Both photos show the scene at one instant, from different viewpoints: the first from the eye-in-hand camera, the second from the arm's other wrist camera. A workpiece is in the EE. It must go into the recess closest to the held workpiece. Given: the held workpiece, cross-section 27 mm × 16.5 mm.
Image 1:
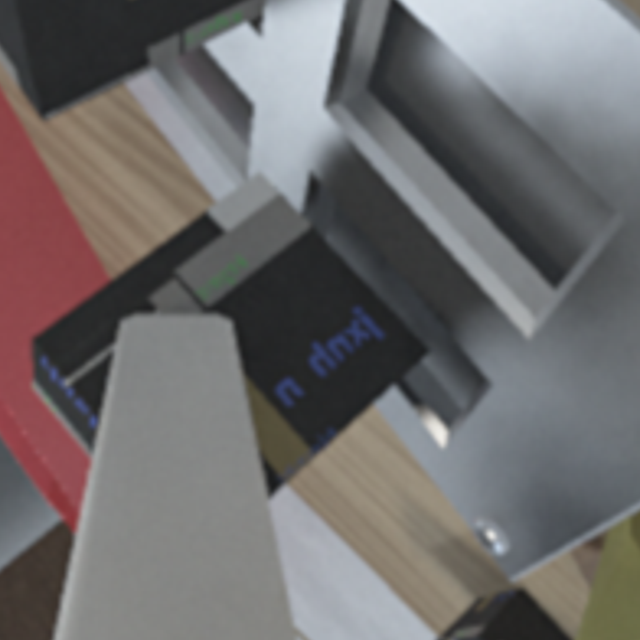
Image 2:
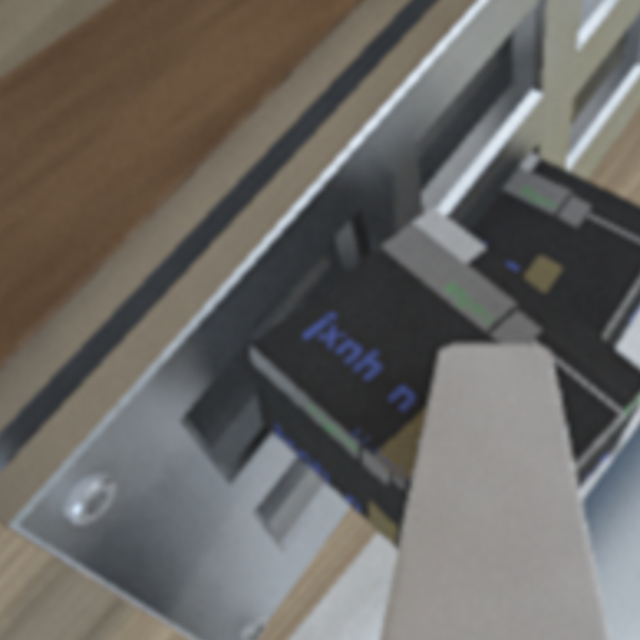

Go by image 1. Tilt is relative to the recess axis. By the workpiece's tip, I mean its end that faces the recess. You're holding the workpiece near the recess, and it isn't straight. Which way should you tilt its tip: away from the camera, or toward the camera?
toward
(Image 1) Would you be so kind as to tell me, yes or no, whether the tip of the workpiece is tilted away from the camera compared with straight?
Yes
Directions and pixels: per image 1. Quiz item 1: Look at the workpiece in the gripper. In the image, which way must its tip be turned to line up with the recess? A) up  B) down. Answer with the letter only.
B
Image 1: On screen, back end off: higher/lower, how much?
Lower, 8°
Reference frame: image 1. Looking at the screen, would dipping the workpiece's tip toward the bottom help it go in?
Yes
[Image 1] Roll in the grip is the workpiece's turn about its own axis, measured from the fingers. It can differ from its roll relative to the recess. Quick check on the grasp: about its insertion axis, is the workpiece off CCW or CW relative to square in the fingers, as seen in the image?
CW
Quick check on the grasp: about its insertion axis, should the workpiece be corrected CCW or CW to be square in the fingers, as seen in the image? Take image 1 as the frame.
CCW
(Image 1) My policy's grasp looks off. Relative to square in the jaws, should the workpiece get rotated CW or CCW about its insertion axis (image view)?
CCW
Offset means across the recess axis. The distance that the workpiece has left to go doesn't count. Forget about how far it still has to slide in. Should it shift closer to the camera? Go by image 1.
Yes
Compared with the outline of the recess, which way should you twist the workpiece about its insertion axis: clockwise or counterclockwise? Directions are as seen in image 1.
Twist it counterclockwise.
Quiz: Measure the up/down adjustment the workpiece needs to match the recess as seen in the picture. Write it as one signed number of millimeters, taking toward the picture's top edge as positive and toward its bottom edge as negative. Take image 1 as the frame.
-5.7 mm
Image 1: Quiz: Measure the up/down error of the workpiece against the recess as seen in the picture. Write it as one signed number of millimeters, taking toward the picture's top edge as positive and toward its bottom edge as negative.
+5.7 mm
